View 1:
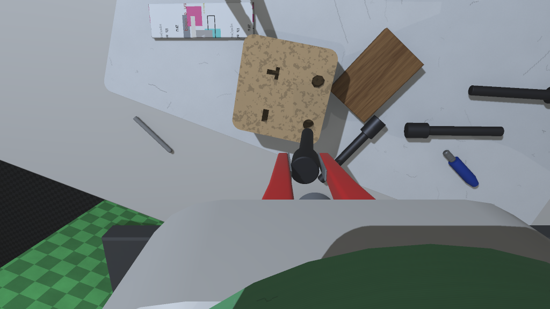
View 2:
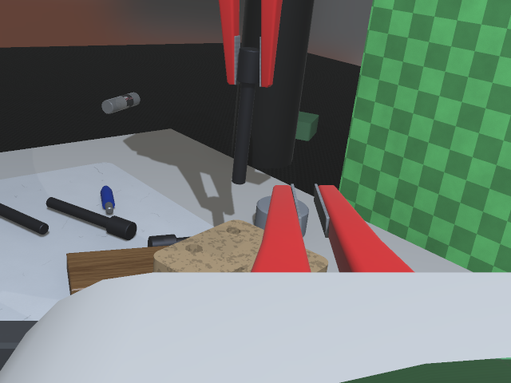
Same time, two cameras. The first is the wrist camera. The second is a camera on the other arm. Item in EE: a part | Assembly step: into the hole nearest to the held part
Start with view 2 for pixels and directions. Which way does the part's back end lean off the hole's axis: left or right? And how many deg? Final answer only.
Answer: 0°

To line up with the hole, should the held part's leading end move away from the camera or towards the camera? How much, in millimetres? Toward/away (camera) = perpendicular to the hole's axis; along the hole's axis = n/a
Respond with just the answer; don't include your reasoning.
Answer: 0.0 mm

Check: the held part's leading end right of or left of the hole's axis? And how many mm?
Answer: 0.0 mm

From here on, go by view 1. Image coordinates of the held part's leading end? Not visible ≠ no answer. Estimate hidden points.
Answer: (307, 133)

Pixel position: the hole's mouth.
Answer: (308, 124)

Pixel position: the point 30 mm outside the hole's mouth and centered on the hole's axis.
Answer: (307, 133)

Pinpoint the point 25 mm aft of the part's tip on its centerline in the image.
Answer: (306, 142)

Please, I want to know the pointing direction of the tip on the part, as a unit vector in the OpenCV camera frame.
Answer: [0.12, -0.29, 0.95]

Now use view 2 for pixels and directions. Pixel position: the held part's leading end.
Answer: (238, 182)

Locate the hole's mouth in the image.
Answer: (233, 230)

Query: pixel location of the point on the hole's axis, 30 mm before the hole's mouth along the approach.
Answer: (238, 183)

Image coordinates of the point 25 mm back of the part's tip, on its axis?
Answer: (242, 139)

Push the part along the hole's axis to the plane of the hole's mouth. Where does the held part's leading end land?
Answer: (233, 230)

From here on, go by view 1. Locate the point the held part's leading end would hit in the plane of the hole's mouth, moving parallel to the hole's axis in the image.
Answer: (308, 124)
